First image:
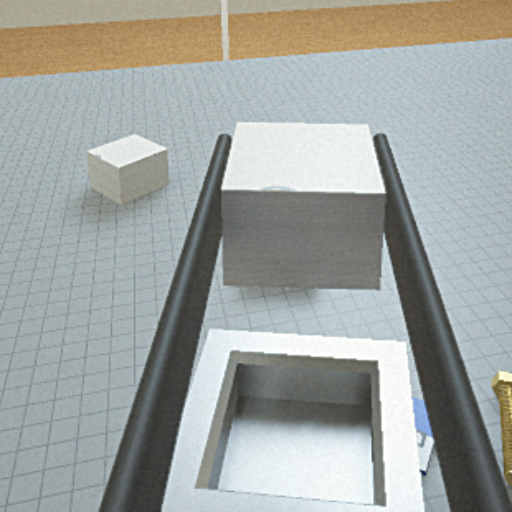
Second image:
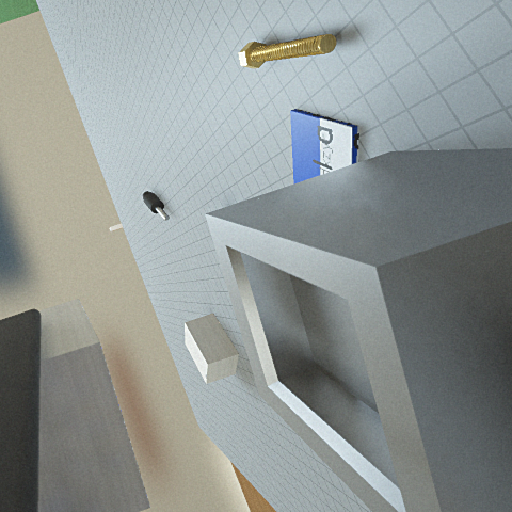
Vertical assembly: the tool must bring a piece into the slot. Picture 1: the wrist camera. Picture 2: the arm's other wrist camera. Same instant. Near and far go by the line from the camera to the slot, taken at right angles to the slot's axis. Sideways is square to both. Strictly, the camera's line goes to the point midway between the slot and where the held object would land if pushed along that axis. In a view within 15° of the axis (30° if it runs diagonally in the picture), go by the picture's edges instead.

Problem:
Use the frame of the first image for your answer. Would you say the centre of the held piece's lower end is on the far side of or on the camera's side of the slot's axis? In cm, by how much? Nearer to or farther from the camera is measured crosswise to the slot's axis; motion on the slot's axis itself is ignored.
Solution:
0.95 cm to the far side

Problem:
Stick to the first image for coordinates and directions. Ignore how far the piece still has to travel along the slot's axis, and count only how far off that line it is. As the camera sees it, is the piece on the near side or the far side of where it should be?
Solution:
the far side

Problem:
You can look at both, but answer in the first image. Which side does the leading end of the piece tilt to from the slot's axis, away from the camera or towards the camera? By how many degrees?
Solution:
2° away

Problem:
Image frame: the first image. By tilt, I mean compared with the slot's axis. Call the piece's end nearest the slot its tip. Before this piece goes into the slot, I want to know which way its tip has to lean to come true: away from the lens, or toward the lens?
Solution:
Toward the lens

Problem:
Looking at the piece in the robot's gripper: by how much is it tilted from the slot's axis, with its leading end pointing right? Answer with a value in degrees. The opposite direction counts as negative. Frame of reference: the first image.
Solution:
-1

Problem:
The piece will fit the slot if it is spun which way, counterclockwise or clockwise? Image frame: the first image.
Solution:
clockwise

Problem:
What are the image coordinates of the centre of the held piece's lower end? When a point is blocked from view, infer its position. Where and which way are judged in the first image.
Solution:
x=301, y=241

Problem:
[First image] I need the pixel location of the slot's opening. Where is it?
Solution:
x=297, y=417

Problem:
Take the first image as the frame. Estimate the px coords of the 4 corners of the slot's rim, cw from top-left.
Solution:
x=236, y=356, x=370, y=365, x=375, y=495, x=206, y=479

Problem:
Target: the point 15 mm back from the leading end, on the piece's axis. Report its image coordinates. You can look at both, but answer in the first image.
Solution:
x=302, y=180

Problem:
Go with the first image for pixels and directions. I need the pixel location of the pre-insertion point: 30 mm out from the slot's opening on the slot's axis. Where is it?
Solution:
x=295, y=295

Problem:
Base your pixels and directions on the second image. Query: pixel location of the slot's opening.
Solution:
x=297, y=353

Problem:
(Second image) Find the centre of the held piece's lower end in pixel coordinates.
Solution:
x=108, y=384

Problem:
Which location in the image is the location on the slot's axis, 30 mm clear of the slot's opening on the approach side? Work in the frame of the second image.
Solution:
x=150, y=402

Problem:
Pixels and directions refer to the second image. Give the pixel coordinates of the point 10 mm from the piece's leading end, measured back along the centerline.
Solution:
x=64, y=398

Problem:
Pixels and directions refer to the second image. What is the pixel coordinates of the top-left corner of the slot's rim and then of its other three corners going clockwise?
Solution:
x=232, y=254, x=340, y=306, x=393, y=498, x=270, y=383

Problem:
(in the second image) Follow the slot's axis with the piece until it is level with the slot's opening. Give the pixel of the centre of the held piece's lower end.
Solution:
x=268, y=330

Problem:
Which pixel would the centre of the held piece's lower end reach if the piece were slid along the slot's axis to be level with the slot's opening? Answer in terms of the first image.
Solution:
x=302, y=383

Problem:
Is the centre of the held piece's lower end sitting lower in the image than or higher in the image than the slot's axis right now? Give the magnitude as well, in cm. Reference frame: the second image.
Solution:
0.56 cm higher

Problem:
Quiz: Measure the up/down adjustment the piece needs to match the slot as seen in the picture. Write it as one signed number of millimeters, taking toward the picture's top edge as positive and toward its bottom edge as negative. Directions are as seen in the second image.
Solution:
-5.6 mm
